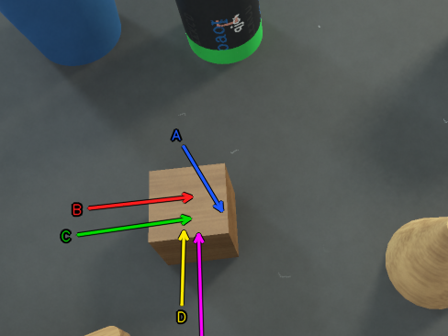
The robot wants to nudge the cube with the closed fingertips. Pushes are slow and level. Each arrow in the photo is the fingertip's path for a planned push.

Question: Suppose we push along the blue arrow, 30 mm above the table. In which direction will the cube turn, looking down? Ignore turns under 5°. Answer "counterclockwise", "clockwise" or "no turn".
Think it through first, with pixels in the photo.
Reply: The push goes from (183, 146) to (221, 210).
In the photo, it goes mostly down.
The center of mass is at (195, 215). Projected to the push's height, it's at (192, 209).
The push's line passes right of the center of mass.
Pushing down, right of the center of mass, turns it clockwise.
Answer: clockwise
